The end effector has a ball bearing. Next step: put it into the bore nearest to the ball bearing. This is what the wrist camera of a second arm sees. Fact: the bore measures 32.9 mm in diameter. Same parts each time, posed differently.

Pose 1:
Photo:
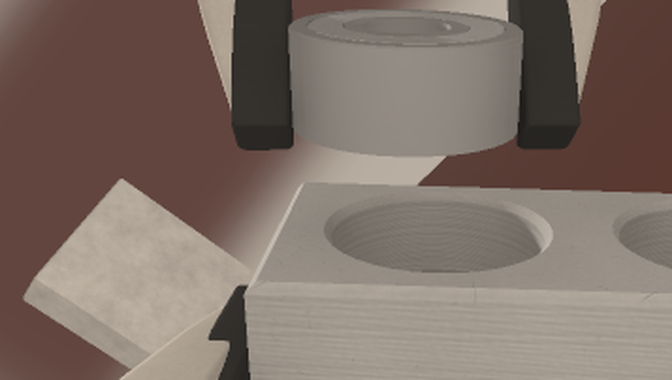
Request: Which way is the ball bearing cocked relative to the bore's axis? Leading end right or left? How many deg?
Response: 0°

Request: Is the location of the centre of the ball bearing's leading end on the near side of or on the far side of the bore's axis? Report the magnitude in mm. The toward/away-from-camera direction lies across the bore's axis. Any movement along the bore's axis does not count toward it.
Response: Near side, 0.6 mm

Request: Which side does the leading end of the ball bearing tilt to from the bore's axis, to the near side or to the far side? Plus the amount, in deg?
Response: 0°
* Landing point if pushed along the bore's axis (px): (405, 228)
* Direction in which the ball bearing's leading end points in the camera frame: [-0.03, 0.90, 0.44]
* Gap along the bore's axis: 16.1 mm

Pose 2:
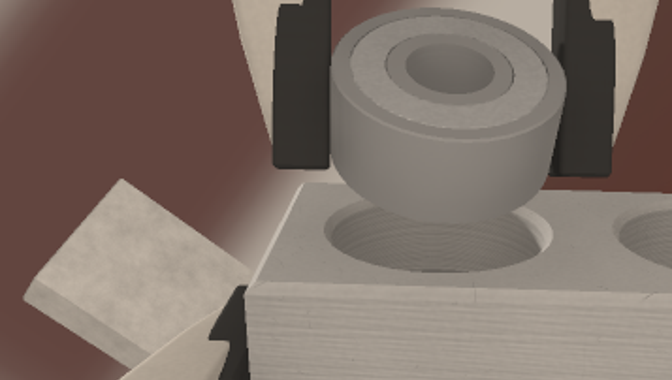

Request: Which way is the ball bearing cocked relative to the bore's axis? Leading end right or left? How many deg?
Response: Left, 4°

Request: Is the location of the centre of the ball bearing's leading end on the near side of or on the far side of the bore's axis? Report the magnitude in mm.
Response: 0.0 mm

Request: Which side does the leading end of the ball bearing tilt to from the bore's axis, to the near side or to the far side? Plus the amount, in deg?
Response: Far side, 21°
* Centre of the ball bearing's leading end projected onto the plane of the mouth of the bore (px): (438, 227)
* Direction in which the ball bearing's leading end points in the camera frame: [-0.10, 0.68, 0.73]
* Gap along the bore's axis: 12.4 mm

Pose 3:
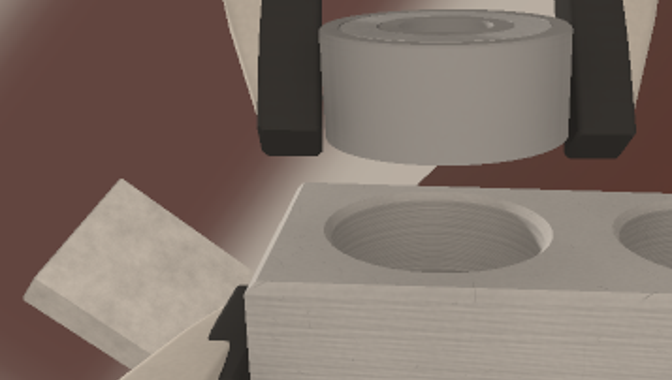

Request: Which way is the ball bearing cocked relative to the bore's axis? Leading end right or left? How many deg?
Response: Right, 2°

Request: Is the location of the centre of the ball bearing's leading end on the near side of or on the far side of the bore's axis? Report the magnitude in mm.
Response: Near side, 11.1 mm

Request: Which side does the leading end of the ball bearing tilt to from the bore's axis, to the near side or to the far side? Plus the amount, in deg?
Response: Near side, 1°
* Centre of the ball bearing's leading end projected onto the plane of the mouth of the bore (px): (443, 255)
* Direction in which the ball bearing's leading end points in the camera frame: [0.01, 0.91, 0.42]
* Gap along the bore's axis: 18.0 mm

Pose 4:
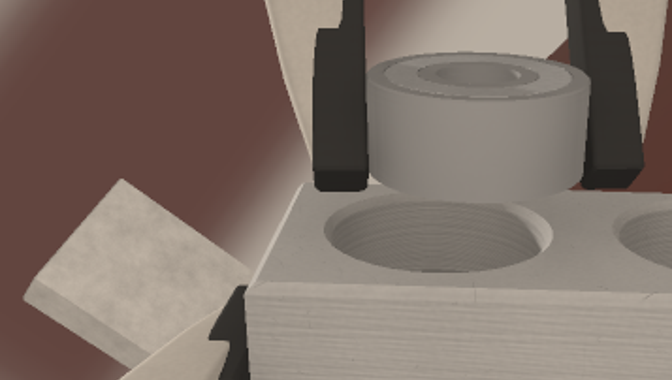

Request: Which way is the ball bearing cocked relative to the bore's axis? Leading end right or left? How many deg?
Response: 0°

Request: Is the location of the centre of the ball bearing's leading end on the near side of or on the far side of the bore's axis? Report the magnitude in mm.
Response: Far side, 2.3 mm

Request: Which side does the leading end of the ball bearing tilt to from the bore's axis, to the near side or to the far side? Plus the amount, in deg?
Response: Far side, 1°
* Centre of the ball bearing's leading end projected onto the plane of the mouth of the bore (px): (472, 223)
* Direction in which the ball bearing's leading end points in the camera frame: [-0.02, 0.89, 0.45]
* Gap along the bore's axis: 9.2 mm

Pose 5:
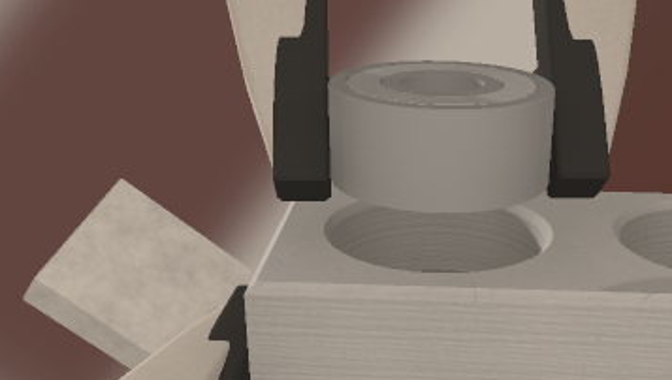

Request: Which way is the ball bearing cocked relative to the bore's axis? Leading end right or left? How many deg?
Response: 0°

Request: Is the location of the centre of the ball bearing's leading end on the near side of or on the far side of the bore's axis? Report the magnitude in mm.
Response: 0.0 mm

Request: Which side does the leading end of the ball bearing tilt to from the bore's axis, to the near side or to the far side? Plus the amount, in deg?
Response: 0°
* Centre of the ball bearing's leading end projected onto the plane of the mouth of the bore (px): (438, 227)
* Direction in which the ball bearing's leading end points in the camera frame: [-0.03, 0.90, 0.44]
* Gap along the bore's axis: 8.3 mm
